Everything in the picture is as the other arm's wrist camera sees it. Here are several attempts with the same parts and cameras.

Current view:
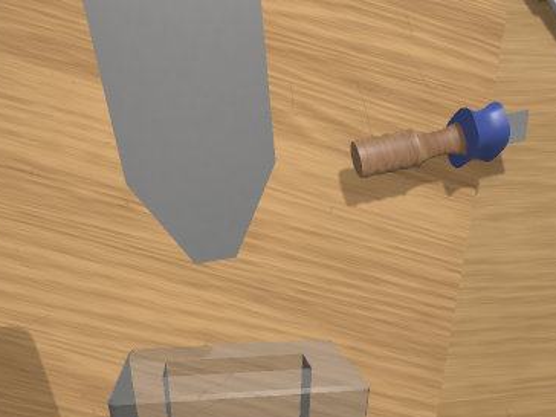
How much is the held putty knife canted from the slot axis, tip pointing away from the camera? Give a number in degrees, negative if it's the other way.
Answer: 0.1
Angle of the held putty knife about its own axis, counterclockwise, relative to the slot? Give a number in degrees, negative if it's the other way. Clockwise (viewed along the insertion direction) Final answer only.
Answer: 3.7
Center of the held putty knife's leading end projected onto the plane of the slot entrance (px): (220, 365)

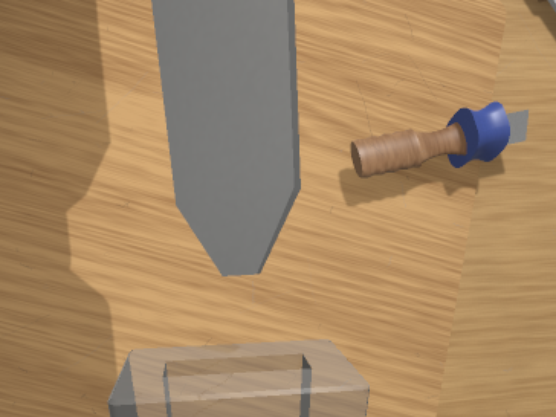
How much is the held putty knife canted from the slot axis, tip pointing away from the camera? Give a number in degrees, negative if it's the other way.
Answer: -7.9
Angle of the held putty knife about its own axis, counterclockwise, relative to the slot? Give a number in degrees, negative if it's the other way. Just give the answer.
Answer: -31.9
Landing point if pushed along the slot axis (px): (242, 355)

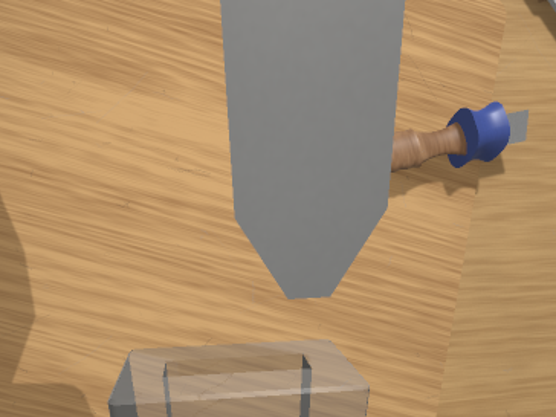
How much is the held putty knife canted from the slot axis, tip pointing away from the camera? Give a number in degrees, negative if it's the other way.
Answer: 0.5
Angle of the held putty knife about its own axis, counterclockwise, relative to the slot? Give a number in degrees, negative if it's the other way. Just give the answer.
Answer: -6.1
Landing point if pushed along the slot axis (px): (304, 370)

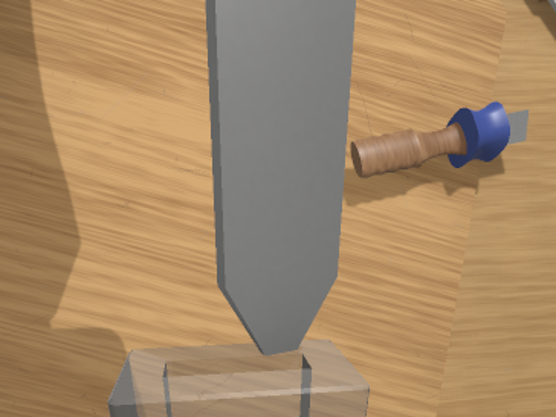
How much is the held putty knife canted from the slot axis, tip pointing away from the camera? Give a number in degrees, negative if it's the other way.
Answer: -3.2
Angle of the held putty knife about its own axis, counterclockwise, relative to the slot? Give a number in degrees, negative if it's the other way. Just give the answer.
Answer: 22.0
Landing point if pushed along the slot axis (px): (279, 362)

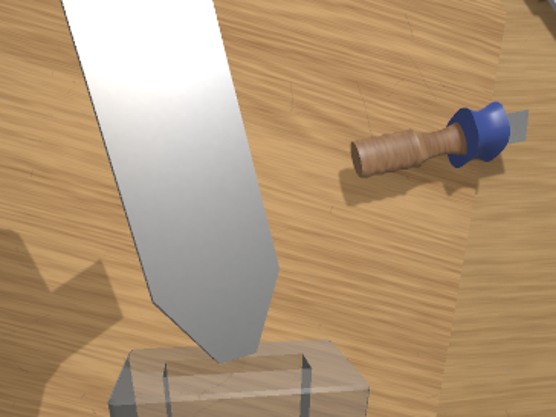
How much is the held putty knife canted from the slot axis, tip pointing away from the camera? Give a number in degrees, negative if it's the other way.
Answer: -16.0
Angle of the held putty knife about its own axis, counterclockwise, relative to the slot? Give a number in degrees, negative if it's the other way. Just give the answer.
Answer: 14.0
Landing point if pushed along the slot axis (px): (237, 372)

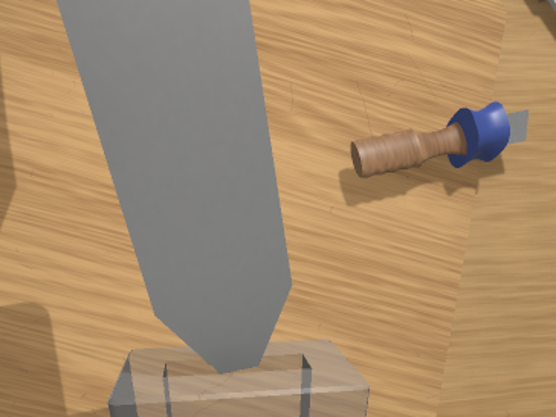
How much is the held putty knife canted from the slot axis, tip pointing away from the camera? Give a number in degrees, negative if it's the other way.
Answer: 0.7
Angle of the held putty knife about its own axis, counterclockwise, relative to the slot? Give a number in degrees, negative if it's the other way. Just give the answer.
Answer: -1.3
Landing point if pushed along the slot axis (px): (239, 372)

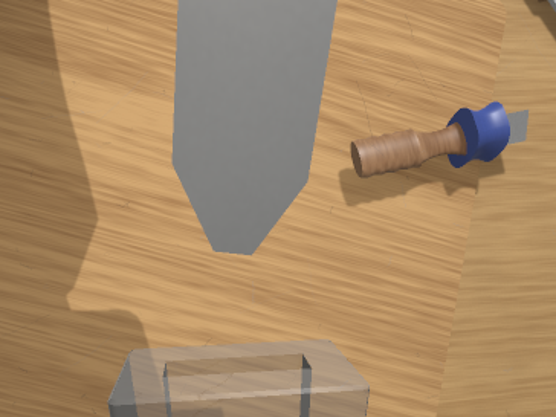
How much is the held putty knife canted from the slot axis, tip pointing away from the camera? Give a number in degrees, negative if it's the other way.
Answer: -0.5
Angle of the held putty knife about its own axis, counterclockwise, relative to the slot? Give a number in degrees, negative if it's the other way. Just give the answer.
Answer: 0.0
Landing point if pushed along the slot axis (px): (235, 352)

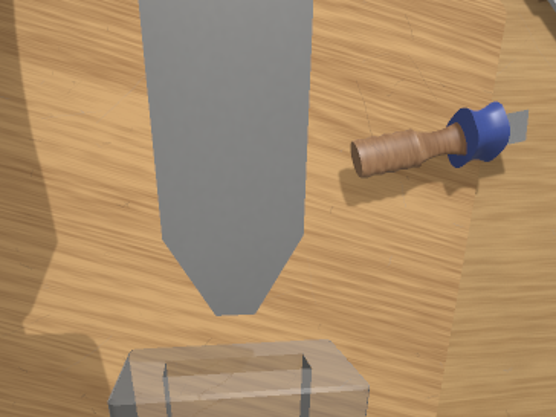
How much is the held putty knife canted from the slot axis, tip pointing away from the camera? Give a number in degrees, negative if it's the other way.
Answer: 0.0
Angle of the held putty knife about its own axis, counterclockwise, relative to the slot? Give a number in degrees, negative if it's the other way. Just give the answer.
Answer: 0.0
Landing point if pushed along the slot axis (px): (236, 364)
